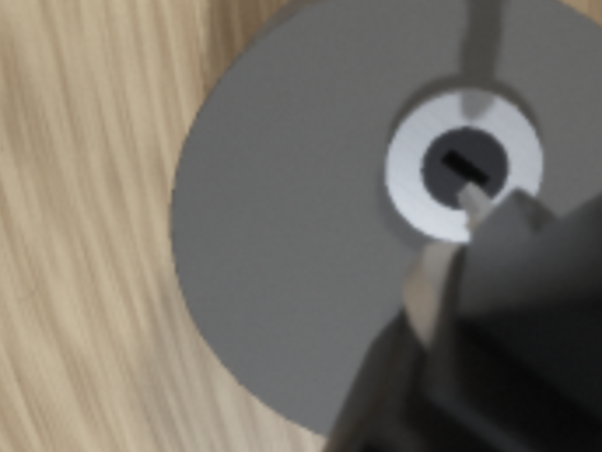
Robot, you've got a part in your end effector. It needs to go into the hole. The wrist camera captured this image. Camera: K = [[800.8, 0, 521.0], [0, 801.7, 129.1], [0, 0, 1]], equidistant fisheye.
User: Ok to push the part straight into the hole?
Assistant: Yes. It's lined up and straight, so guide it straight in.
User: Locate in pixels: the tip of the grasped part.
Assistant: (471,190)
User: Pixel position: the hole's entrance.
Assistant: (465,169)
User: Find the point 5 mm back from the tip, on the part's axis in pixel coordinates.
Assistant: (476,205)
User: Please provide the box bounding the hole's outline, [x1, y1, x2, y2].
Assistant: [439, 147, 490, 190]
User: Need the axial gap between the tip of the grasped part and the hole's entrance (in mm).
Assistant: 8.0 mm
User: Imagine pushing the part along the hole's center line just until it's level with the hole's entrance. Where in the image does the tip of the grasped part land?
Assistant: (464,170)
